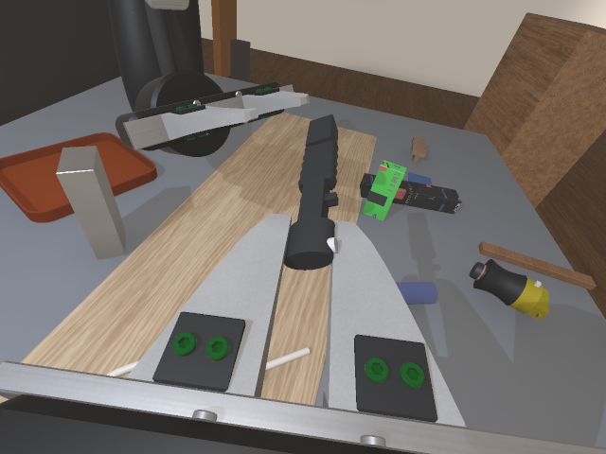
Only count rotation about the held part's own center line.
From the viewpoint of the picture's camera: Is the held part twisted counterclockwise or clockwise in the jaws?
counterclockwise

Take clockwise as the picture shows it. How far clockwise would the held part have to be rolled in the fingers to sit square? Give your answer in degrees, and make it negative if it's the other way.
24

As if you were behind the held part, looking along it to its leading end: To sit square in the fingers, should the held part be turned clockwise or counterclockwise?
clockwise

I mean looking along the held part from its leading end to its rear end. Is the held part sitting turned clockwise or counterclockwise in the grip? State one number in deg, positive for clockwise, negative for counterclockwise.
24
